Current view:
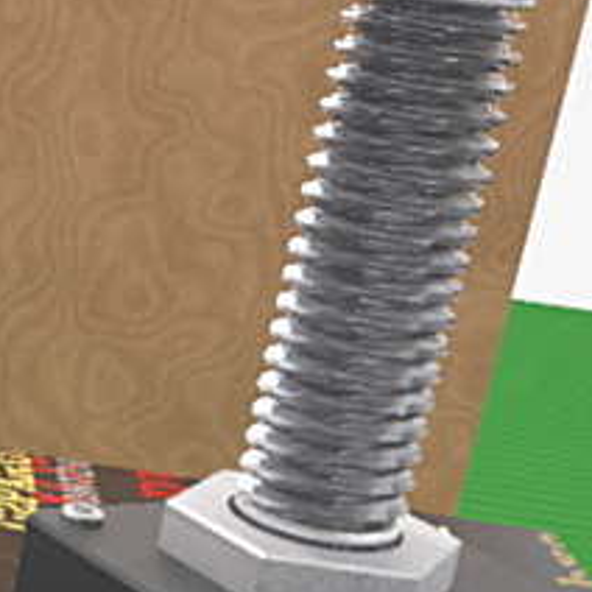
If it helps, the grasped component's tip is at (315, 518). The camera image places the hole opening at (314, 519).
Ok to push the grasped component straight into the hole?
Yes. It's lined up and straight, so guide it straight in.
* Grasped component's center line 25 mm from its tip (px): (364, 312)
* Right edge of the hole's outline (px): (404, 539)
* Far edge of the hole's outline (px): (320, 495)
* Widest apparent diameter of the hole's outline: 181 px
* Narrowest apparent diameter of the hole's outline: 52 px

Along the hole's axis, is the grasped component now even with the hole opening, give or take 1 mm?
Yes
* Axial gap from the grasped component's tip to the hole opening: 0 mm
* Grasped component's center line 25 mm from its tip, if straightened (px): (364, 312)
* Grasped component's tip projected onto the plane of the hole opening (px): (315, 519)
